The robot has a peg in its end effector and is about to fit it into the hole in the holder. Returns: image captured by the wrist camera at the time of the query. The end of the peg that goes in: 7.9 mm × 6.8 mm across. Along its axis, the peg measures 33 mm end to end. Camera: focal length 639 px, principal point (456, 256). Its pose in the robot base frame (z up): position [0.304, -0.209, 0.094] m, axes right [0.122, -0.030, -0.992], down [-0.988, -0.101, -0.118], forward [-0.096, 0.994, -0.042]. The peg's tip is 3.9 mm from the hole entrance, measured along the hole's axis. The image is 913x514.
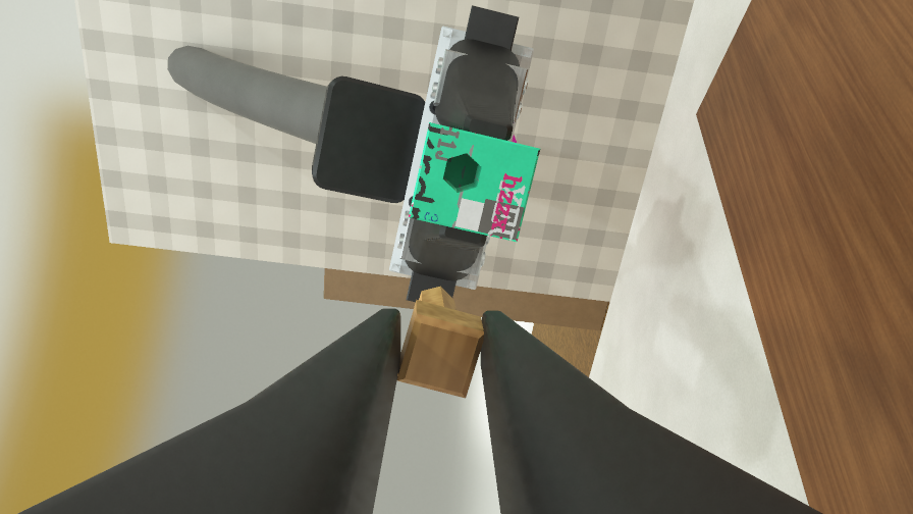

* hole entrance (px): (462, 173)
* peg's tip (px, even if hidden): (435, 303)
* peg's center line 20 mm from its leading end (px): (438, 332)
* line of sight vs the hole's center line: 4°
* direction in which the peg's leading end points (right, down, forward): [-0.06, -0.18, 0.98]
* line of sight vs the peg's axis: 14°
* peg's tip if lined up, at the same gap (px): (463, 174)
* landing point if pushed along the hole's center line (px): (435, 299)
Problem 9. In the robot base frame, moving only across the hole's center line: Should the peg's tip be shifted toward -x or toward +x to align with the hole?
+x
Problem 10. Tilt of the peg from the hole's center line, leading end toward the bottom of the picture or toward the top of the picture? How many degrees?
1° down
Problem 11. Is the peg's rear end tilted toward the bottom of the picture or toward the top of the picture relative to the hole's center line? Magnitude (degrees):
1° up
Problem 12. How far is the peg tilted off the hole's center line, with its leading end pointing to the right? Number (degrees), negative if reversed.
-2
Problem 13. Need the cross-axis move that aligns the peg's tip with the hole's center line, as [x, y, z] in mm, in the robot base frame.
[26.5, -2.2, -2.3]
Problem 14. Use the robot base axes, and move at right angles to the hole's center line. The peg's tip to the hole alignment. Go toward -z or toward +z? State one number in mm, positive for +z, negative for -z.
-2.3
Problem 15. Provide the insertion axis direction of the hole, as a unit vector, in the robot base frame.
[0.09, 1.00, 0.01]
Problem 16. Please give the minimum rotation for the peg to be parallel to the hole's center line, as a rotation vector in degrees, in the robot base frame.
[-2, 0, -1]
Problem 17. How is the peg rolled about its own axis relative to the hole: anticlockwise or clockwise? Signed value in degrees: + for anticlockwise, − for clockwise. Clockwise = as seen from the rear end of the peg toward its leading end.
-3
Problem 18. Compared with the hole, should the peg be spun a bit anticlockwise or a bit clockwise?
anticlockwise
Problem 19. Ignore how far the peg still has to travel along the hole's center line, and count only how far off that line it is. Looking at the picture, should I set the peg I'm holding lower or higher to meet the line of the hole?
higher
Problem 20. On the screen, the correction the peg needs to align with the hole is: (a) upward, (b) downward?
(a) upward
